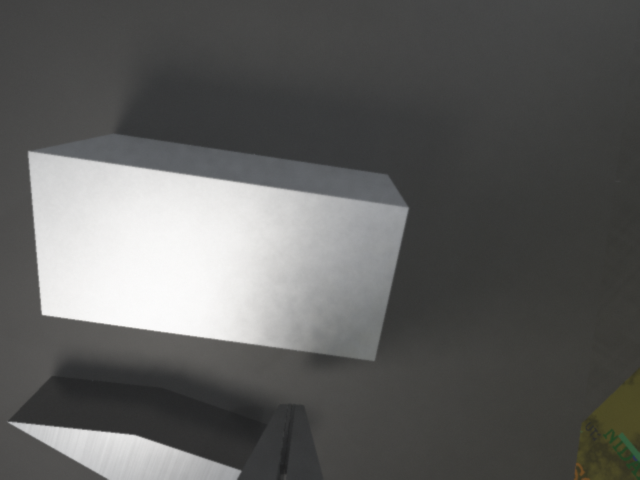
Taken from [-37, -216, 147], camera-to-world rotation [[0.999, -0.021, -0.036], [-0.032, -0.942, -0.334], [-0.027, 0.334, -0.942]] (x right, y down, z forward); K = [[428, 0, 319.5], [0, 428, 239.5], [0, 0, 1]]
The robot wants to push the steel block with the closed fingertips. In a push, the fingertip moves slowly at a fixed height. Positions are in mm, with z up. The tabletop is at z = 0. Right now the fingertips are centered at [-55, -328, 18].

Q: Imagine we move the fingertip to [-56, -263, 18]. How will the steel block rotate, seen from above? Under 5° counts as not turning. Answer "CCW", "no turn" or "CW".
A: CCW
